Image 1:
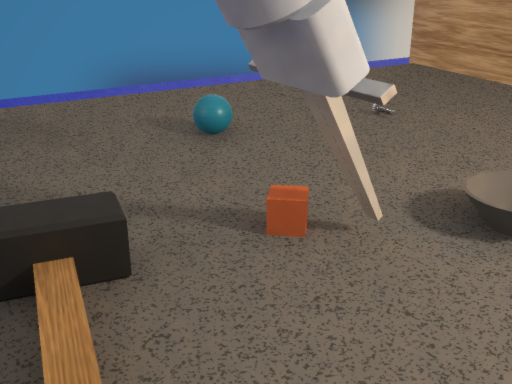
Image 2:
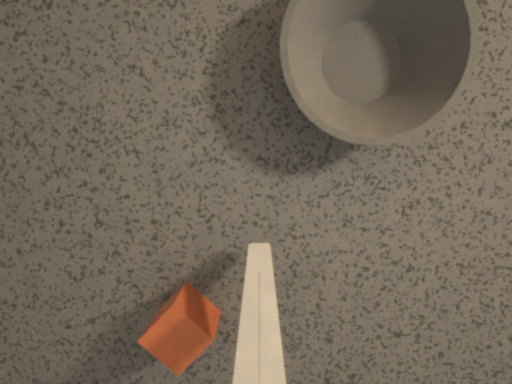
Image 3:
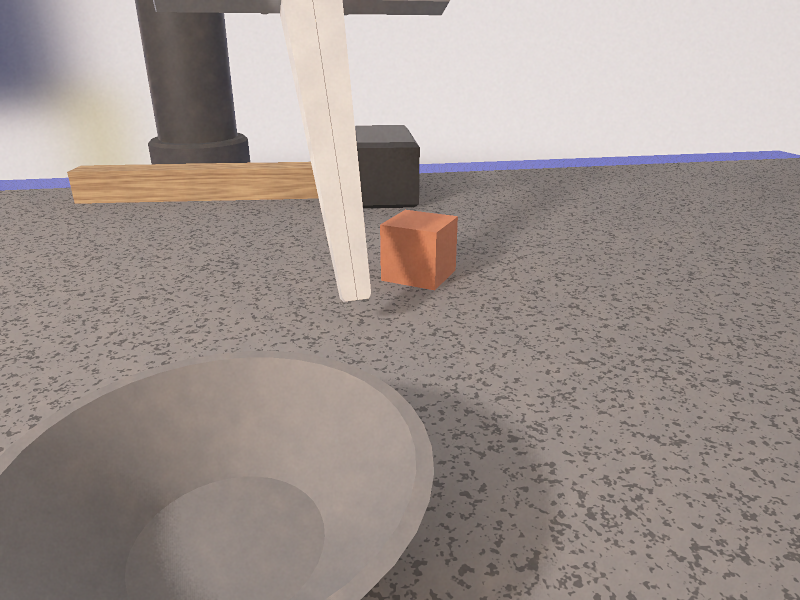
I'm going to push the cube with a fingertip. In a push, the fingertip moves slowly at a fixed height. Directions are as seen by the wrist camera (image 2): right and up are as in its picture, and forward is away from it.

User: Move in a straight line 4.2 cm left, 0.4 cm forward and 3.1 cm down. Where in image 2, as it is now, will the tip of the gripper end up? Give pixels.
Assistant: [183, 299]

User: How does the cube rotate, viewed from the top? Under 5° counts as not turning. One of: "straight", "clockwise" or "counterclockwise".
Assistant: counterclockwise

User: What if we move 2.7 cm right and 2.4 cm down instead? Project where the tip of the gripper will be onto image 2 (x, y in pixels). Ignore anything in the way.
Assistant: [310, 290]
